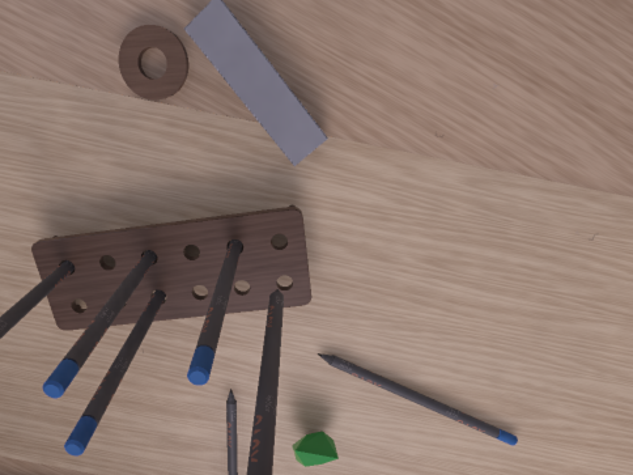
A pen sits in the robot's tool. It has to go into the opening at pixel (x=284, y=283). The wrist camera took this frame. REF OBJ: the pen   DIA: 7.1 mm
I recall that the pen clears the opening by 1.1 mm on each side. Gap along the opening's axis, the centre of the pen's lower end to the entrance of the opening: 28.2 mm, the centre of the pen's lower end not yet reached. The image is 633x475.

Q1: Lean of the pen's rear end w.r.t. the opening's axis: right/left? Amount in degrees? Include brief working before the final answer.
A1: Leading end at (277, 289)
50 mm back along its center line: (272, 339)
If it were straight, that would be at (275, 338)
The difference has a component of 3.0 px left
At about 2.44 px/mm, that's 3.0 / 2.44 = 1.2 mm
Its rear end leans asin(1.2 / 50) = 1° that way, so its leading end points right
Final answer: 1° left

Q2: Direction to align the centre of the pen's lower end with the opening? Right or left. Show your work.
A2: Leading end at (277, 289), opening at (284, 283)
Gap along the axis ≈ 28.2 mm
Pushed straight in, it lands at (278, 269)
Its miss has a component of 6.8 px left
Scale that way ≈ 1.8 px/mm
Offset = 6.8 / 1.8 = 3.8 mm
Final answer: Right

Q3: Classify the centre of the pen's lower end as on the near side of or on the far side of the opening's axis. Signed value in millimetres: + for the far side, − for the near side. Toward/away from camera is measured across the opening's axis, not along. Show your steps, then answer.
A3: Leading end at (277, 289), opening at (284, 283)
Gap along the axis ≈ 28.2 mm
Pushed straight in, it lands at (278, 269)
Its miss has a component of 13.8 px to the near side
Scale that way ≈ 1.67 px/mm
Offset = 13.8 / 1.67 = 8.3 mm
Final answer: -8.3

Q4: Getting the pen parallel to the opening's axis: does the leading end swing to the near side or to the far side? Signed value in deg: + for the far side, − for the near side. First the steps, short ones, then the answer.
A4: If it were straight, the pen would be seen about 24° from end-on
It's seen about 24° from end-on
Its rear end leans 24 - 24 = 0°
Final answer: 0

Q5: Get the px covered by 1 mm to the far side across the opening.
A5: 1.6

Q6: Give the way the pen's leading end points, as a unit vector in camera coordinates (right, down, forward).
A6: [0.09, -0.40, 0.91]
